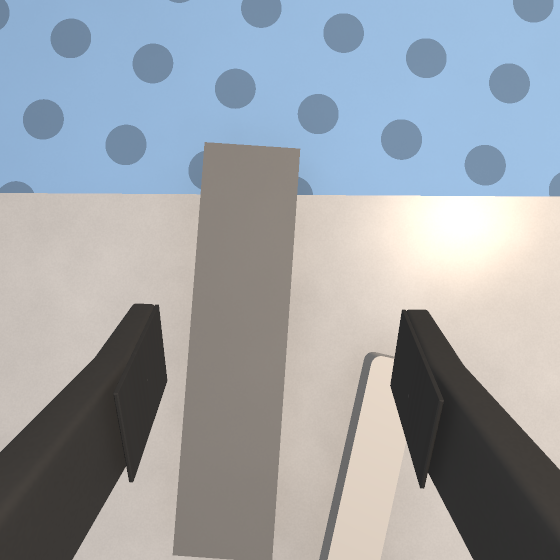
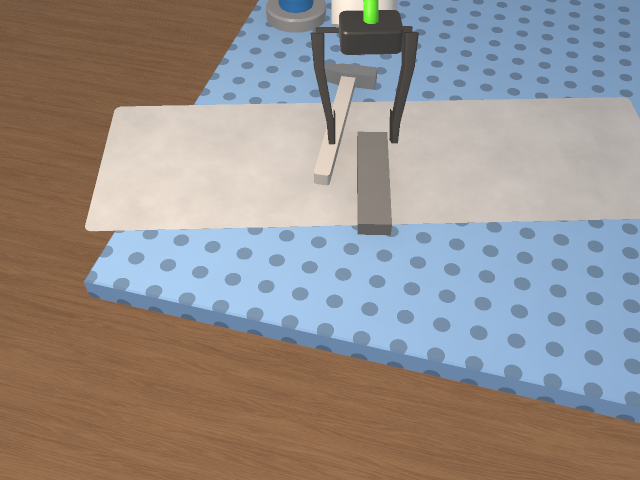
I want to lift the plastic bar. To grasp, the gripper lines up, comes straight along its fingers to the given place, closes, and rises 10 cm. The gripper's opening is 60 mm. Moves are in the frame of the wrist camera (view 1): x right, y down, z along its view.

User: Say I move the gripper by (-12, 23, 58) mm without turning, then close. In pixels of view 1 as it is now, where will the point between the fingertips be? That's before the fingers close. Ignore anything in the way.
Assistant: (248, 385)

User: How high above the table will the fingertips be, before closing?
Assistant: 13 mm

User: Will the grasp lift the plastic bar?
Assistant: Yes.

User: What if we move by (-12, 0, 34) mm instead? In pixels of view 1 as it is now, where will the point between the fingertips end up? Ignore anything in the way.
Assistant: (243, 332)

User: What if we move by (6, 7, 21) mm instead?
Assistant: (298, 360)
